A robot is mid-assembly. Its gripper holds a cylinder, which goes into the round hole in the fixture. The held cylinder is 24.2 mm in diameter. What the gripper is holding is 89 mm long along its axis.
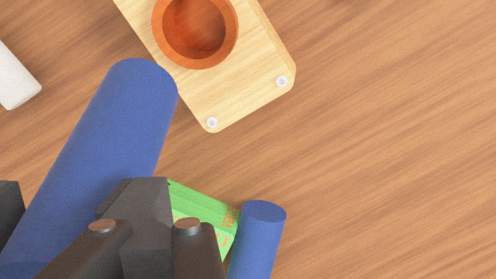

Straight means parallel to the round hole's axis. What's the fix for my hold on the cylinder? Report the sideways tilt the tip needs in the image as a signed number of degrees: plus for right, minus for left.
2°
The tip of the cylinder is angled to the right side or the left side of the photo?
It is angled to the left side.
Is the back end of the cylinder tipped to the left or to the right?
right
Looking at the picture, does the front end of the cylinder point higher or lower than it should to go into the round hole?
higher
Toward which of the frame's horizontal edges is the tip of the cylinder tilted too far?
Toward the top edge
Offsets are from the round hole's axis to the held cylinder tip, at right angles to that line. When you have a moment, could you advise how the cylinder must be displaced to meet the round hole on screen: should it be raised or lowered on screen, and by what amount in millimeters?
Raised, 14.0 mm
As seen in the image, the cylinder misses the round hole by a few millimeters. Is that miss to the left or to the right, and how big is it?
To the left, 7.5 mm
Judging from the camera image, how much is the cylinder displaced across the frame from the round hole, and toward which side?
7.5 mm toward the left
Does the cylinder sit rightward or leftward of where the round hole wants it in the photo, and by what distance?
Leftward, 7.5 mm
